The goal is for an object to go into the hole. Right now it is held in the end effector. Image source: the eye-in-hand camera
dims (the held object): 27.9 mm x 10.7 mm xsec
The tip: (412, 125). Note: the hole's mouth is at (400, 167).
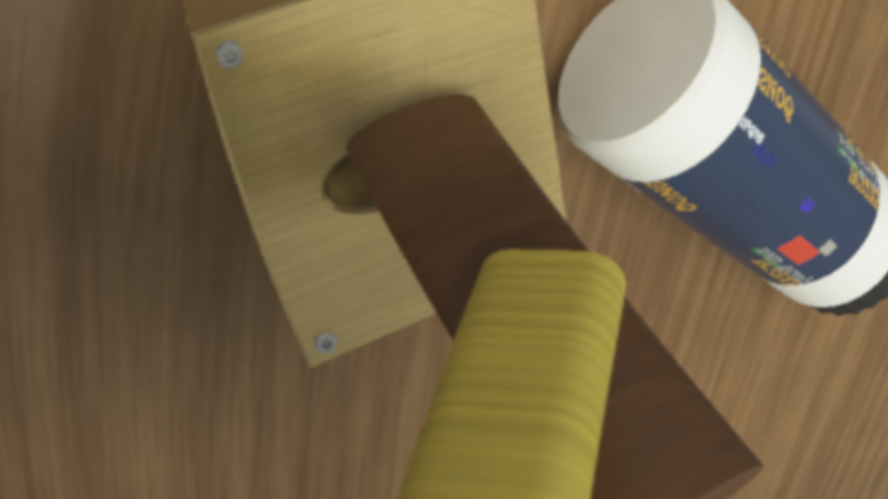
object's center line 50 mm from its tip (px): (539, 317)
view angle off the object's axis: 45°
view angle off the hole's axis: 29°
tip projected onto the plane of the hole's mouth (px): (409, 122)
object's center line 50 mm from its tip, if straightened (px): (528, 242)

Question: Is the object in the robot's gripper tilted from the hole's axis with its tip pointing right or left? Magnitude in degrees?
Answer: left, 1°

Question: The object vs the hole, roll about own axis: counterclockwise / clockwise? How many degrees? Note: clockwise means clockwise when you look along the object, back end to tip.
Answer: 0°

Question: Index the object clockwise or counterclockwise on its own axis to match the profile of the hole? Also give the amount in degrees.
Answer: 0°

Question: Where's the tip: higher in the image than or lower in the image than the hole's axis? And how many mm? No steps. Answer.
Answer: higher, 8.6 mm

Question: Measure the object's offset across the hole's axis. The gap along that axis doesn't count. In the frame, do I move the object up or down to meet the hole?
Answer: down

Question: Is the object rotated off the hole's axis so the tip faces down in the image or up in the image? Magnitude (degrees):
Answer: up, 19°

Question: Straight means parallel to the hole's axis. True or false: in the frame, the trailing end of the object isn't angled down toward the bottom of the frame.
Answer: False

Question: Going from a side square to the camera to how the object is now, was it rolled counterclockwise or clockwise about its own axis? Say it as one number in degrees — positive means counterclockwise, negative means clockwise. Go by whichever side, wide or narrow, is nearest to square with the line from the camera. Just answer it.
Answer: -18
